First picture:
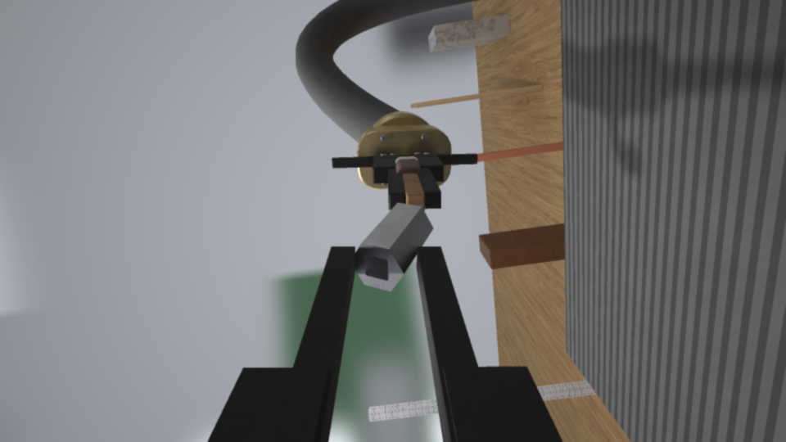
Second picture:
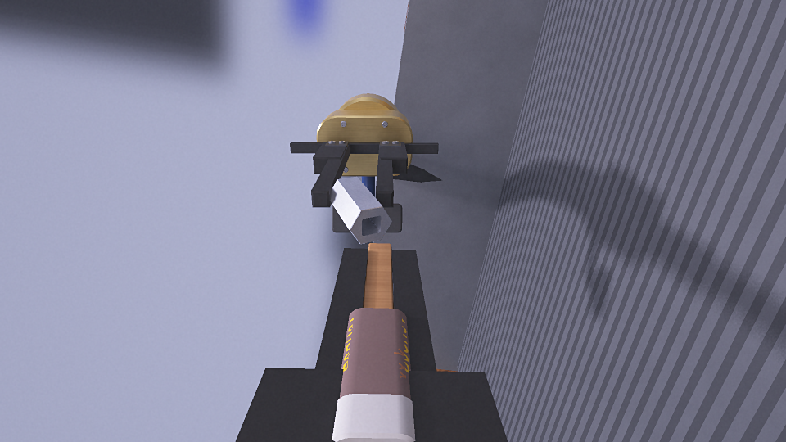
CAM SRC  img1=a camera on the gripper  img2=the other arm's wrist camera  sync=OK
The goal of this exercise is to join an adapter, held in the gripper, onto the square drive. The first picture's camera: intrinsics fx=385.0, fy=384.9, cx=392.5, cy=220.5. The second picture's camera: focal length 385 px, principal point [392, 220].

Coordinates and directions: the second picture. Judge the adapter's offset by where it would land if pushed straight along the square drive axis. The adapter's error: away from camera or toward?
Toward the camera.

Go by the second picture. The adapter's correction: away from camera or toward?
Away from the camera.

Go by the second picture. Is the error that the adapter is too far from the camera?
No

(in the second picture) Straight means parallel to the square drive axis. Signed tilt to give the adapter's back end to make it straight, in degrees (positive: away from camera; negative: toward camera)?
+10°

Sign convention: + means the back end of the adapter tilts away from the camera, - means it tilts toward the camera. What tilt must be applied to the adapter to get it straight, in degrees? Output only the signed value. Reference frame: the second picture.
+10

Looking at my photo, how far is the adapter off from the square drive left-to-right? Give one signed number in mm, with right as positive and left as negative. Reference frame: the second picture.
-5 mm

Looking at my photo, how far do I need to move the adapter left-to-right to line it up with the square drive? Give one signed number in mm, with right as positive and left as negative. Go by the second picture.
+5 mm

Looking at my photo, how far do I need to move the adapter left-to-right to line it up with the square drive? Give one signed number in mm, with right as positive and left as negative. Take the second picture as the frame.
+5 mm

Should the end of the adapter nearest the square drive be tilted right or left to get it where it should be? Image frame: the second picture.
left

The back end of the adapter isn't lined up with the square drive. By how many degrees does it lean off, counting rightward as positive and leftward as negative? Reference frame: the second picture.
-25°

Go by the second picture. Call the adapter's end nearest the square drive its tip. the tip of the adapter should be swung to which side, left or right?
left
